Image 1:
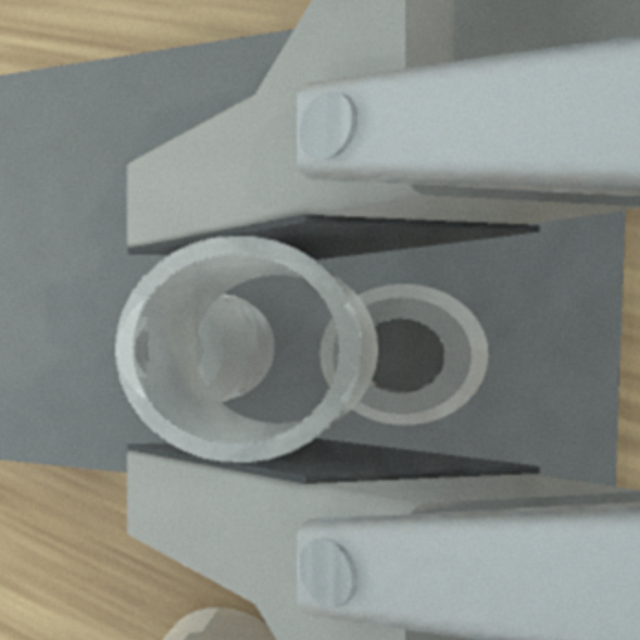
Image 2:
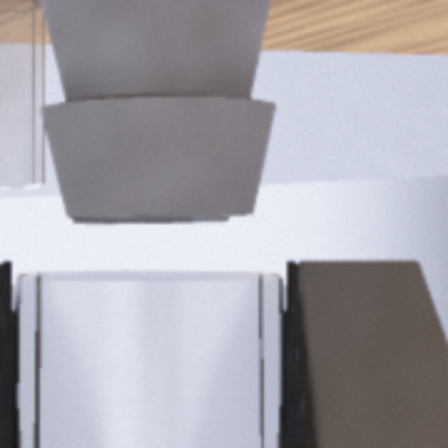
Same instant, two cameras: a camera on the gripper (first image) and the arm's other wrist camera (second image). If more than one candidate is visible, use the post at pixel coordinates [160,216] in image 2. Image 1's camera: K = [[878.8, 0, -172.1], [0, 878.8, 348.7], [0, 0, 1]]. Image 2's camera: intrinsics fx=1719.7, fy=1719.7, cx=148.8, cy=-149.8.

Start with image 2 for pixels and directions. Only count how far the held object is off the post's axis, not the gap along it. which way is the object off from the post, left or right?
left
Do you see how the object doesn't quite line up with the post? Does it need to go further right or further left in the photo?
It needs to go further right.
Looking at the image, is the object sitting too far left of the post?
Yes
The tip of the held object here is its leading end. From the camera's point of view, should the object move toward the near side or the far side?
Toward the near side.
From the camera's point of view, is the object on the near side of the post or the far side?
The far side.
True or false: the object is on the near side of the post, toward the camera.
False
